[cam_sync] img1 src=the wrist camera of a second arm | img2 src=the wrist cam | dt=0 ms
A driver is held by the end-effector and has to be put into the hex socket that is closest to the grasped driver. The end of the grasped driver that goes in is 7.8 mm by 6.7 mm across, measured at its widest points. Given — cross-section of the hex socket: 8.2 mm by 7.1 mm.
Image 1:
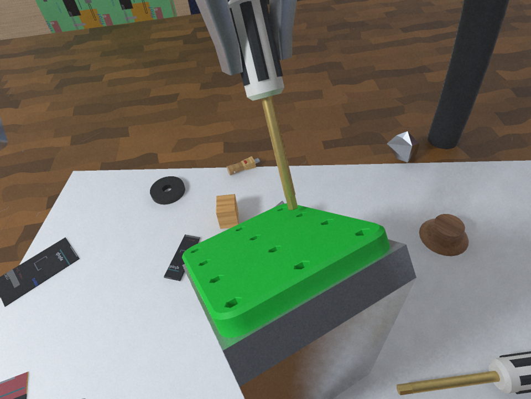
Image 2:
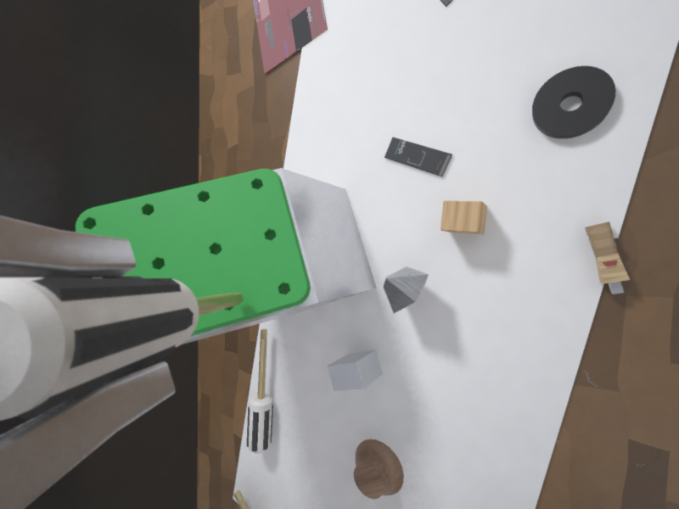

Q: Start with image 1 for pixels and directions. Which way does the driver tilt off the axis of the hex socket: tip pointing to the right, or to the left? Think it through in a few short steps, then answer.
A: Tip at [293, 208]
50 mm back along its center line: [276, 139]
If it were straight, that would be at [268, 141]
The difference has a component of 8.7 px to the right
At about 1.48 px/mm, that's 8.7 / 1.48 = 5.9 mm
Its back end leans asin(5.9 / 50) = 7° that way, so its tip points to the left
=> Left
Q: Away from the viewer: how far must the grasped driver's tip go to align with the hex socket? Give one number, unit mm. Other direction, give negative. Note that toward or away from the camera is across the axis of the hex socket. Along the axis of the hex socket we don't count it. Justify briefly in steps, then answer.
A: Image 1: tip at [293, 208], hex socket at [301, 214]
Image 2: tip at [237, 298], hex socket at [228, 304]
Let g be the gap along the axis, d the offset away from image 1's camera, and s the offset to the right in image 1
s ≈ -3.9 mm
In image 1 it looks 5.9 mm out along the axis: 0.96 g + 0.28 d = 5.9
In image 2 it looks -4.9 mm out along the axis: 0.27 g - 0.96 d - 0.02 s = -4.9
Solving: g = 4.3 mm, d = 6.4 mm
=> -6.4
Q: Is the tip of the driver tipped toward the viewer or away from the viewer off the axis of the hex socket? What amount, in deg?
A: Away, 3 degrees
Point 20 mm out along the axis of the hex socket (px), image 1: [291, 188]
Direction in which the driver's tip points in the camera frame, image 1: [0.24, 0.93, 0.27]
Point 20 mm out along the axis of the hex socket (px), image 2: [217, 303]
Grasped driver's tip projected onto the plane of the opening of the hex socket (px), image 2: [239, 298]
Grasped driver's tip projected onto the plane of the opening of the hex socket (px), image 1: [295, 214]
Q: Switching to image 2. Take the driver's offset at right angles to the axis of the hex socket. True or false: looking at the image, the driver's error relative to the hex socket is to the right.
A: True
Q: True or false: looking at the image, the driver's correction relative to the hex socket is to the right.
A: False
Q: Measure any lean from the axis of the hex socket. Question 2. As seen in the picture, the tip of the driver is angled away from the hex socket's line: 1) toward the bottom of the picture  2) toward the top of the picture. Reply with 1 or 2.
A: 2
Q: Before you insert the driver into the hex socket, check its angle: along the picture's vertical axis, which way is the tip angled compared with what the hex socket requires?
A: Up
